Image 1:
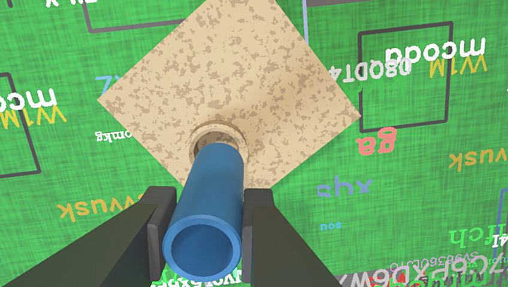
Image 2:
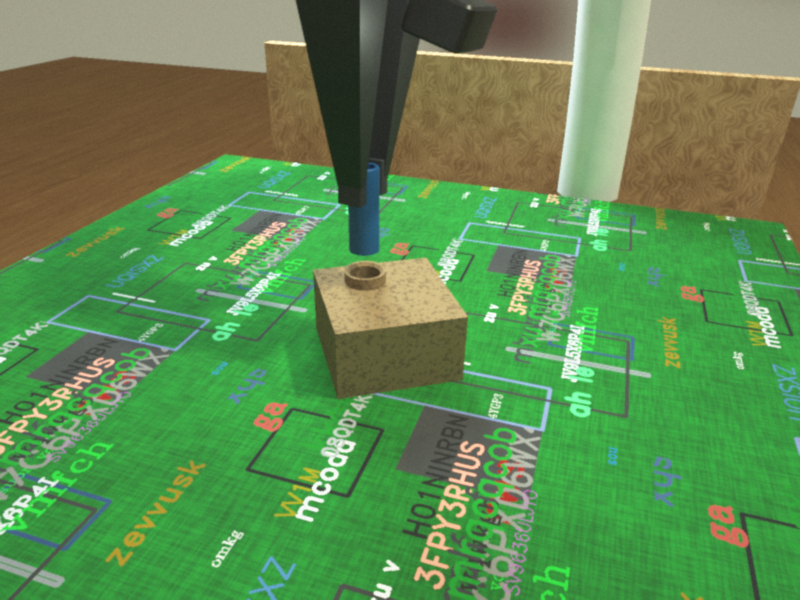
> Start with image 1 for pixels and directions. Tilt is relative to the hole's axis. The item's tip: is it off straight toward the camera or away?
Toward, by 2°.
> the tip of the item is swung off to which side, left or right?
right
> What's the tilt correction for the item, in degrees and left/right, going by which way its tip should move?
2° left
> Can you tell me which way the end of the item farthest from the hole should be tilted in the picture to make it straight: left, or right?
Right
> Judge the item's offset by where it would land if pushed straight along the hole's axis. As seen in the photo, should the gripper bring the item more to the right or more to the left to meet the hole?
It should bring it more to the left.
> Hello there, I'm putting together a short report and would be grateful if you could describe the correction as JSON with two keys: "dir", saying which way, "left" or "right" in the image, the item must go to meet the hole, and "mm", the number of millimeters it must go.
{"dir": "left", "mm": 1.5}
